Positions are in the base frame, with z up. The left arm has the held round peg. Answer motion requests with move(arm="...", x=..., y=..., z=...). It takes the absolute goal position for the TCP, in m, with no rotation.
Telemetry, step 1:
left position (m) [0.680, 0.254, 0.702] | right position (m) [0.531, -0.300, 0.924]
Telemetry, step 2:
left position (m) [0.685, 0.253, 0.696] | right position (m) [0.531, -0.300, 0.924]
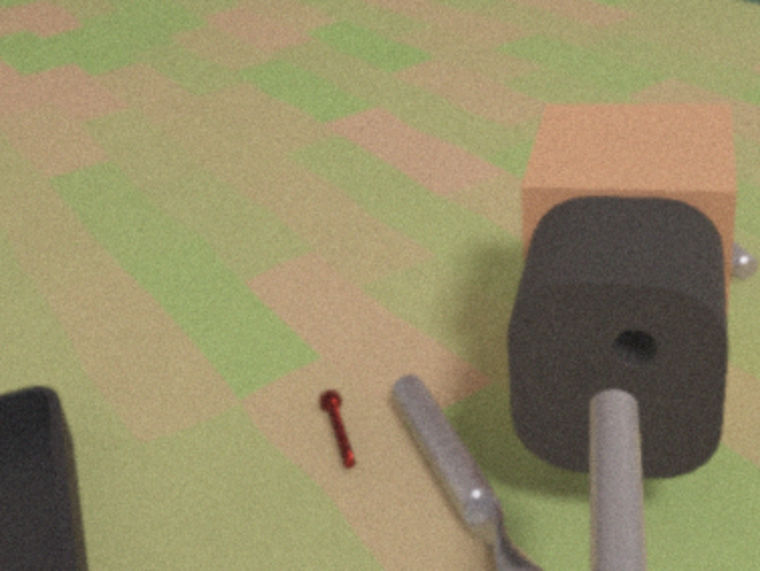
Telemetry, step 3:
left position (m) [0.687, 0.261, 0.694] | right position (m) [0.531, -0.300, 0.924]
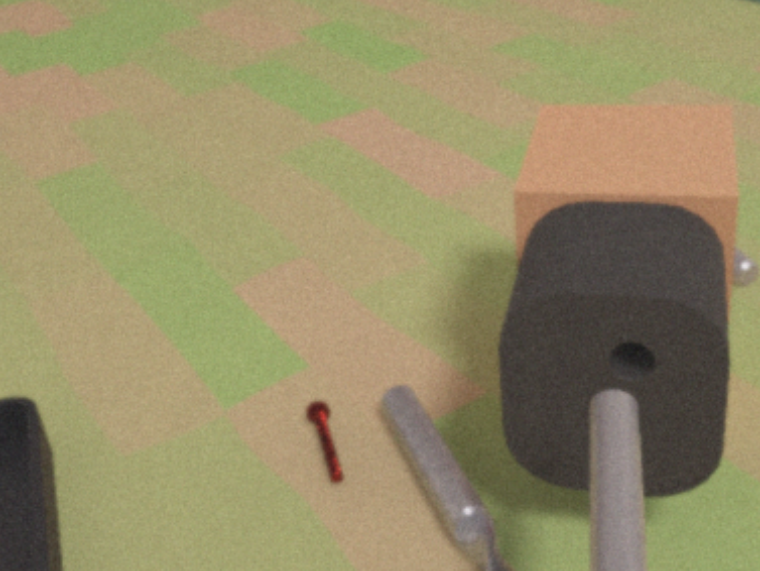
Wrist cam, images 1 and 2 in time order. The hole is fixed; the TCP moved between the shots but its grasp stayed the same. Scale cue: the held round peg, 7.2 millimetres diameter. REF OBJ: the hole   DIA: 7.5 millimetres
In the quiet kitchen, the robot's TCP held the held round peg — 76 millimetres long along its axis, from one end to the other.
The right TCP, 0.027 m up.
move(arm="right", x=0.531, y=-0.300, z=0.951)

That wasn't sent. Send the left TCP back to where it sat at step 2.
move(arm="left", x=0.685, y=0.253, z=0.696)
